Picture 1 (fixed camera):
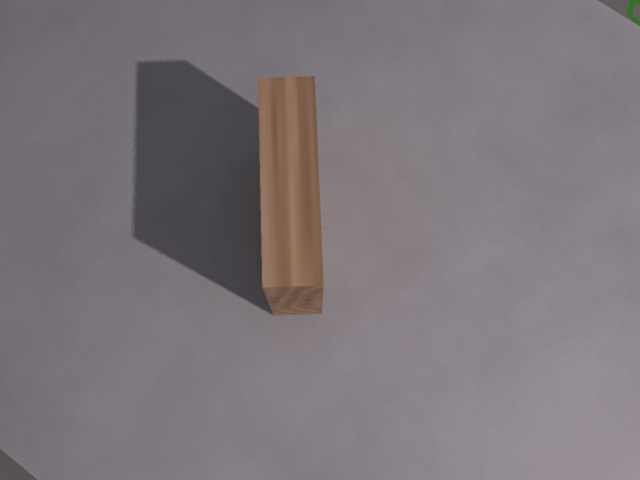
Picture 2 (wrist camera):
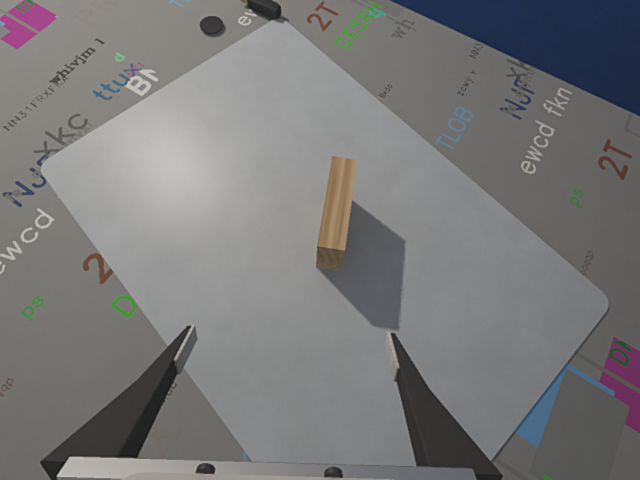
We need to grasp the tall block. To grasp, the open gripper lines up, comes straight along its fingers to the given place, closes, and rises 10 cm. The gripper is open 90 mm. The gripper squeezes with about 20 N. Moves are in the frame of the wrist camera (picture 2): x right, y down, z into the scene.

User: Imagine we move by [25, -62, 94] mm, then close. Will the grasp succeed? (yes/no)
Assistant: yes
